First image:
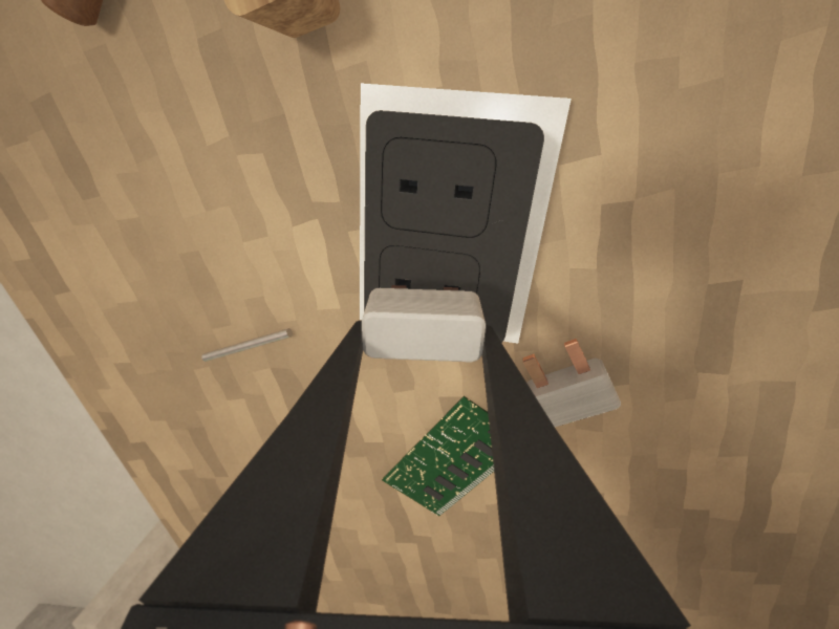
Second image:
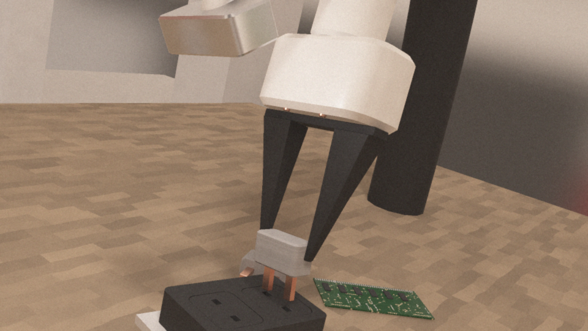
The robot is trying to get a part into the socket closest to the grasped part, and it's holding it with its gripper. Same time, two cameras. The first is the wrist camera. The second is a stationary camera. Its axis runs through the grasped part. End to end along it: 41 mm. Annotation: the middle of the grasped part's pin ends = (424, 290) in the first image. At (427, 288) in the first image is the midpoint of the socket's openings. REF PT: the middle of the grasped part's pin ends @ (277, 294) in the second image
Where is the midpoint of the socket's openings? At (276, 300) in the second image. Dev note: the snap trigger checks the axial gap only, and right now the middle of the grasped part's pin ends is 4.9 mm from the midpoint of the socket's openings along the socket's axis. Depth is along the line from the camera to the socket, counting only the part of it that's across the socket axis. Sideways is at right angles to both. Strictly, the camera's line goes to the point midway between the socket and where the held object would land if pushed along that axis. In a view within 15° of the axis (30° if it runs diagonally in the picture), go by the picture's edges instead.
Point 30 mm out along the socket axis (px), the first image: (414, 317)
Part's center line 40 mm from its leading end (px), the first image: (422, 338)
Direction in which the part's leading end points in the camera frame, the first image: [0.03, -0.47, 0.88]
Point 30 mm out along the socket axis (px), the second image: (286, 260)
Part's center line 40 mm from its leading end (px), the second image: (285, 237)
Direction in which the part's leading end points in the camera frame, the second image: [-0.14, 0.98, 0.11]
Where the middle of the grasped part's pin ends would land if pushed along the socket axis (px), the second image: (275, 301)
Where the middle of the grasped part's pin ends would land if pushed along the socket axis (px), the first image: (426, 286)

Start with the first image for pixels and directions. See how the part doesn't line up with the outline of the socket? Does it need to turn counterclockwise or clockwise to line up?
clockwise

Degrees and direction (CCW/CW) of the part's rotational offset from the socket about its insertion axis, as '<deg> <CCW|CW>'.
2 CCW

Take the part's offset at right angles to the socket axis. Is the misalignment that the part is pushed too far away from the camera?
No

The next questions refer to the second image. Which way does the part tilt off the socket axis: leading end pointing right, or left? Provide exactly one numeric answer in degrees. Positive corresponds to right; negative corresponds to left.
+5

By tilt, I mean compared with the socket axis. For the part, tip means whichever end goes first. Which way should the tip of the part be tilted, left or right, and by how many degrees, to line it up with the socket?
Left, 5 degrees
